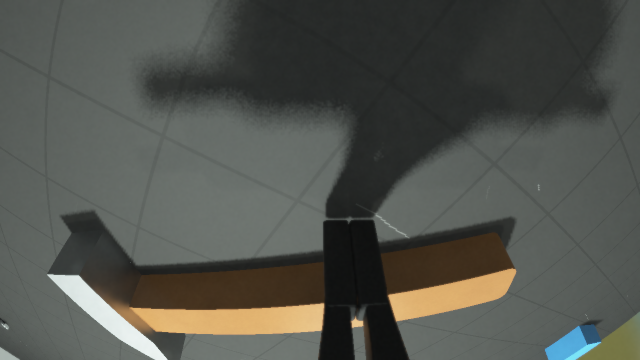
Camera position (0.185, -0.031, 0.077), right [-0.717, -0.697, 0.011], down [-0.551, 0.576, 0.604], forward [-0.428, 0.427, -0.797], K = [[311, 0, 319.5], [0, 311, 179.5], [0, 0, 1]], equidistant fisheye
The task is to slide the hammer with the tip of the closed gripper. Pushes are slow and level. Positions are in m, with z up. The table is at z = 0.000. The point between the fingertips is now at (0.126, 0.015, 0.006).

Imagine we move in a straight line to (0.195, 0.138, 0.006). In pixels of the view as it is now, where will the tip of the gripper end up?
(79, 273)

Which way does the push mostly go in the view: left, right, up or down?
left

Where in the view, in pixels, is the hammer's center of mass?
(138, 305)

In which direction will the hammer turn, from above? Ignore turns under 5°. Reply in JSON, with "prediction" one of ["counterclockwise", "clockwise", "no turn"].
{"prediction": "counterclockwise"}

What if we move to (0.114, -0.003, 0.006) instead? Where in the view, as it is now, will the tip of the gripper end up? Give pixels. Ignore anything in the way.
(414, 217)

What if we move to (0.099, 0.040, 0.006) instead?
(347, 289)

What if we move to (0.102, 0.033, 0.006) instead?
(357, 279)

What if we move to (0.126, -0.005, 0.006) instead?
(396, 194)
